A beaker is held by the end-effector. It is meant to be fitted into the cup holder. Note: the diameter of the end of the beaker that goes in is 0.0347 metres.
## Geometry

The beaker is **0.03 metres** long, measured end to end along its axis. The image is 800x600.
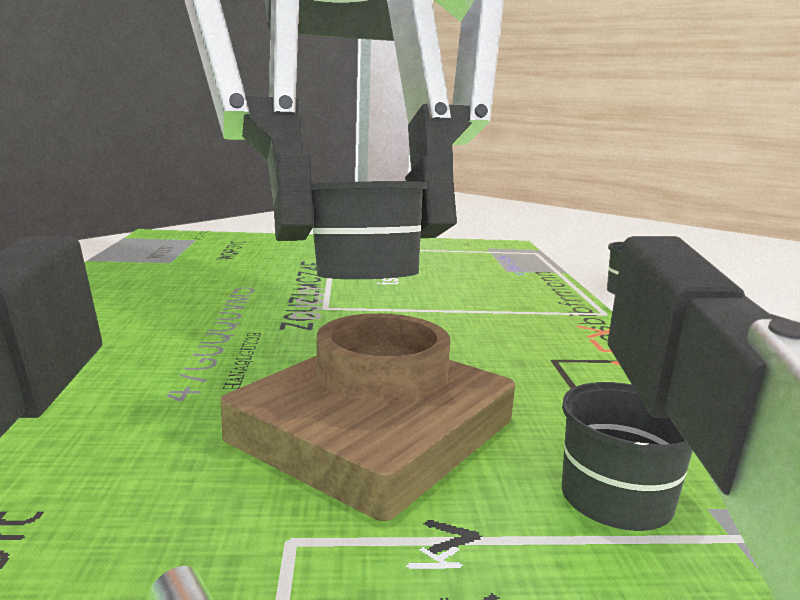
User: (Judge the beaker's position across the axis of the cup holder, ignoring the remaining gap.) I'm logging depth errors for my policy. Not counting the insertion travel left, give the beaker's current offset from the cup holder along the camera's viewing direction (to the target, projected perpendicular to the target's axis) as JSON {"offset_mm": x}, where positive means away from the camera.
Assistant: {"offset_mm": -14.9}

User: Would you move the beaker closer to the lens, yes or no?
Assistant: No

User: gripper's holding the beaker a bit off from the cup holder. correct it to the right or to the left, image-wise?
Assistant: to the right

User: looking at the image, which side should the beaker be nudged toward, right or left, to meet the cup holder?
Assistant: right

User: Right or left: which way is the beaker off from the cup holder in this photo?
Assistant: It's off to the left.

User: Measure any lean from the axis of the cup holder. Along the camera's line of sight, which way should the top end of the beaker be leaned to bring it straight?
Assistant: Toward the camera

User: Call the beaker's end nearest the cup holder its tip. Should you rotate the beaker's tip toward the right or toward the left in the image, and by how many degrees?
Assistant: Toward the left, 3°
